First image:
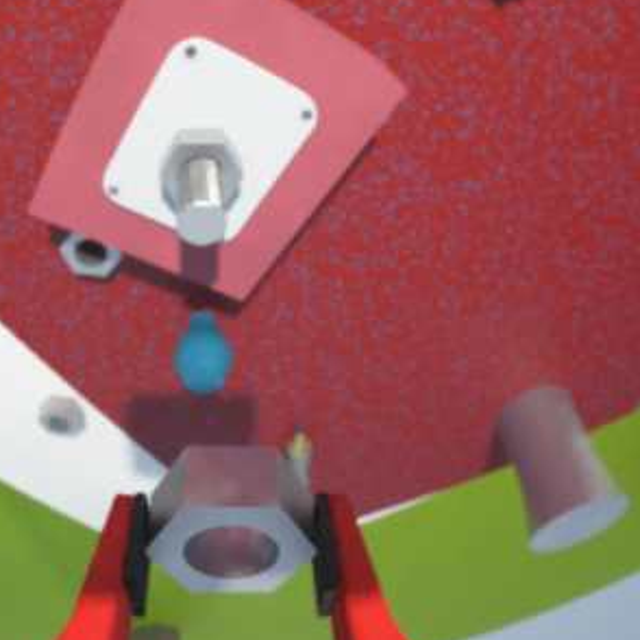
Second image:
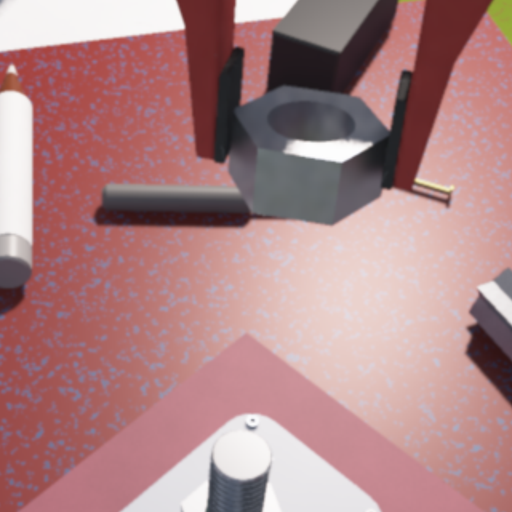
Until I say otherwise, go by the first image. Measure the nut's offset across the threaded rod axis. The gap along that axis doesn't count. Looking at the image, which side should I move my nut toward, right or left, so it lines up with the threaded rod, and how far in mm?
Left, 4.8 mm

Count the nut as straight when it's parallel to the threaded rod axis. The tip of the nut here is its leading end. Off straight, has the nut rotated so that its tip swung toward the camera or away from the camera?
Away from the camera

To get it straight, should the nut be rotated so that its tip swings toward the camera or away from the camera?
Toward the camera

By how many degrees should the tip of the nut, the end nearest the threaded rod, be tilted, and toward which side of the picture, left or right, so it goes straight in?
3° to the left

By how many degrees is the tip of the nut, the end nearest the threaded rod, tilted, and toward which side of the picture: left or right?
3° to the right

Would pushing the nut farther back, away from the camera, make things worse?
No

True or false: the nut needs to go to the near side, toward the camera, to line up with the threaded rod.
False

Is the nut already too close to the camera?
Yes
